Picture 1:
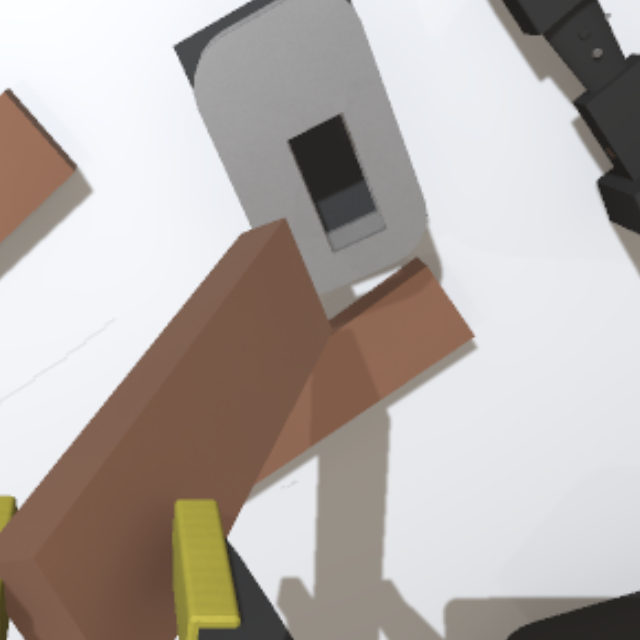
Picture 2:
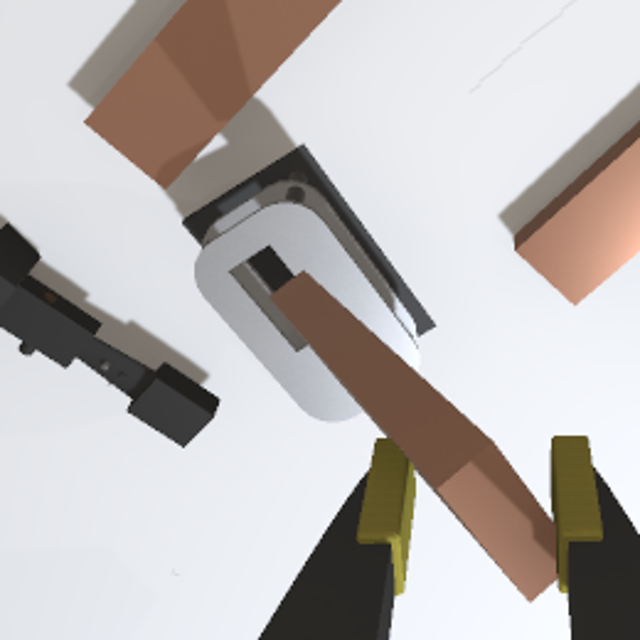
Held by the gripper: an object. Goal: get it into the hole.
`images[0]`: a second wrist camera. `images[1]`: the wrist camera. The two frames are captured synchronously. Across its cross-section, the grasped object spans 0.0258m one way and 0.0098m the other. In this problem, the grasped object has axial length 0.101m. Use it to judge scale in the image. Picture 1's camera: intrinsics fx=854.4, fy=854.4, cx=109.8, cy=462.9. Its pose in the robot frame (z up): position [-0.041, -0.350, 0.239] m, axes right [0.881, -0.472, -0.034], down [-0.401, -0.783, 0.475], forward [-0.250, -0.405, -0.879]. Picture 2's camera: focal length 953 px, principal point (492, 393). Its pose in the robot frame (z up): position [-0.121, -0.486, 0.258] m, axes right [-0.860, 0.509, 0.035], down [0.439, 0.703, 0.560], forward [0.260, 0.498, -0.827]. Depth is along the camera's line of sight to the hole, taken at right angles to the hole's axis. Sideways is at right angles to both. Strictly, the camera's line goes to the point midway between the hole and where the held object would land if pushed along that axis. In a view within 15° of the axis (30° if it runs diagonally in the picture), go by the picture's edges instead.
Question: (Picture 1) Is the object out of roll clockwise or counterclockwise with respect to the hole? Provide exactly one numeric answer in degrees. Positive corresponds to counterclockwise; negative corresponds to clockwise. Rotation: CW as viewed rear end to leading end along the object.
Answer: 0
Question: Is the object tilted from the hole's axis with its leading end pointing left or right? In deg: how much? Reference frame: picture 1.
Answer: right, 20 degrees
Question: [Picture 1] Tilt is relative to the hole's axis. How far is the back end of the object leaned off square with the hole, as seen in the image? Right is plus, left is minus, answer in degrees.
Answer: -20°
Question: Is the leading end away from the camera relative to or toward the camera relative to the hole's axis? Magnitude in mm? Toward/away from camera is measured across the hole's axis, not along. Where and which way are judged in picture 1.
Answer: away, 5.2 mm
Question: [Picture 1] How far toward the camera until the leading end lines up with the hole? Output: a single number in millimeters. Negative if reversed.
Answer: +5.2
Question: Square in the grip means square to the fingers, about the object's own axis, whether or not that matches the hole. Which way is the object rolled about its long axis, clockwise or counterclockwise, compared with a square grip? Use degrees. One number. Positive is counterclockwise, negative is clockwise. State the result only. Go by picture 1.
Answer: +32
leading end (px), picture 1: (287, 282)
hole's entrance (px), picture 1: (337, 185)
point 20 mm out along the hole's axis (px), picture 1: (347, 208)
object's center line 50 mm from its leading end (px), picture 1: (202, 415)
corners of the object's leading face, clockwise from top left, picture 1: (241, 233), (285, 217), (332, 330), (289, 342)
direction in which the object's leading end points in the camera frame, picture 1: [0.42, -0.58, 0.70]
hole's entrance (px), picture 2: (283, 300)
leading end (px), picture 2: (320, 325)
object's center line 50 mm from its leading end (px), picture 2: (392, 400)
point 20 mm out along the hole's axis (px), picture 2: (278, 334)
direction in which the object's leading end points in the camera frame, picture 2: [-0.42, -0.34, 0.84]
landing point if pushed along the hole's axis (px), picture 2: (325, 259)
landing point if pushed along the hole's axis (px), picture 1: (279, 229)
